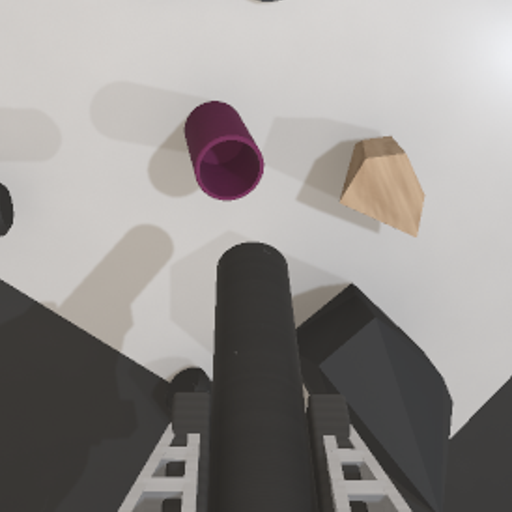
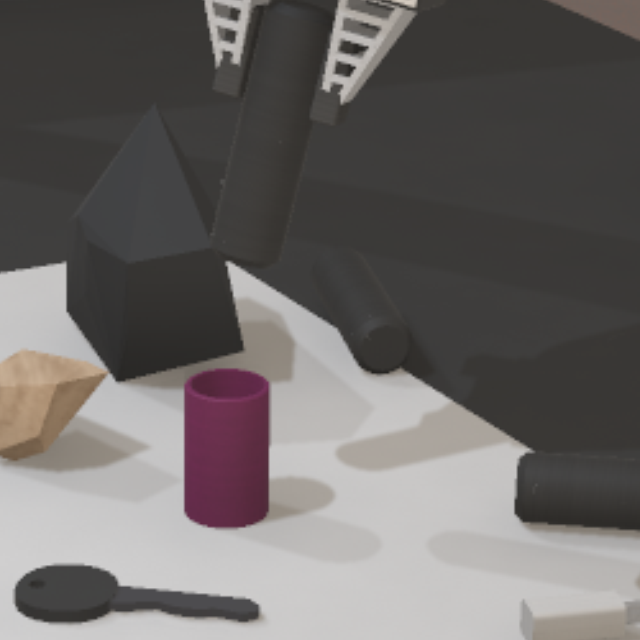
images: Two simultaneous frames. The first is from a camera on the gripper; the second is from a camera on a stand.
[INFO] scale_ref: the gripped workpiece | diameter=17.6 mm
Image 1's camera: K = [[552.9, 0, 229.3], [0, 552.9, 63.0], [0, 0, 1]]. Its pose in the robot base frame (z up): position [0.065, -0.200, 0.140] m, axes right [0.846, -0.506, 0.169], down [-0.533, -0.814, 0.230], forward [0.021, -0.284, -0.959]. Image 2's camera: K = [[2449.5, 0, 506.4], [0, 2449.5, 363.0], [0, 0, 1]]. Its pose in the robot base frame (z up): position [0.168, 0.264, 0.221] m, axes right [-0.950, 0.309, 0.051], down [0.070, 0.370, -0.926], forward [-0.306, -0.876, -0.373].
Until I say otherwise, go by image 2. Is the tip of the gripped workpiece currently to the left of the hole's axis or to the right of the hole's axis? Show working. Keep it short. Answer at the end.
Tip at [243, 259], hole at [227, 384]
Gap along the axis ≈ 27.2 mm
Pushed straight in, it lands at [242, 363]
Its miss has a component of 14.2 px to the right
Scale that way ≈ 4.14 px/mm
Offset = 14.2 / 4.14 = 3.4 mm
=> Right
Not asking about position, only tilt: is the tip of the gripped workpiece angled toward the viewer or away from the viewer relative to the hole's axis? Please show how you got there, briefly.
If it were straight, the gripped workpiece would be seen about 70° from end-on
It's seen about 76° from end-on
Its back end leans 76 - 70 = 6° away from the viewer, so its tip points toward the viewer
=> Toward
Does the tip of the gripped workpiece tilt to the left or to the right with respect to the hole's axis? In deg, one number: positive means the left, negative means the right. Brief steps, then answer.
Tip at [243, 259]
50 mm back along its center line: [291, 59]
If it were straight, that would be at [245, 57]
The difference has a component of 45.8 px to the right
At about 4.27 px/mm, that's 45.8 / 4.27 = 10.7 mm
Its back end leans asin(10.7 / 50) = 12° that way, so its tip points to the left
=> 12
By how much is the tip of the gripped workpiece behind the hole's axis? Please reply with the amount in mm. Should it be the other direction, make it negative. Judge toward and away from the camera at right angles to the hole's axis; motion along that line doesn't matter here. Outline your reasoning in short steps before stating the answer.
Image 2: tip at [243, 259], hole at [227, 384]
Image 1: tip at [252, 264], hole at [229, 168]
Let g be the gap along the axis, d the offset away from image 2's camera, and s the offset to the right in image 2
s ≈ 3.4 mm
In image 2 it looks 30.2 mm out along the axis: 0.92 g + 0.38 d = 30.2
In image 1 it looks 23.7 mm out along the axis: 0.44 g + 0.9 d - 0.03 s = 23.7
Solving: g = 27.4 mm, d = 13.0 mm
=> 13.0
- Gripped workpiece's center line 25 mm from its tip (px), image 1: [255, 351]
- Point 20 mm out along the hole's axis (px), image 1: [243, 201]
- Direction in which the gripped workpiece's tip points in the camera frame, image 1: [0.01, -0.39, 0.92]
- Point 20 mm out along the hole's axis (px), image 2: [228, 306]
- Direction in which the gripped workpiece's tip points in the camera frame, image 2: [-0.25, 0.93, 0.25]
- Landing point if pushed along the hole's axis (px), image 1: [233, 211]
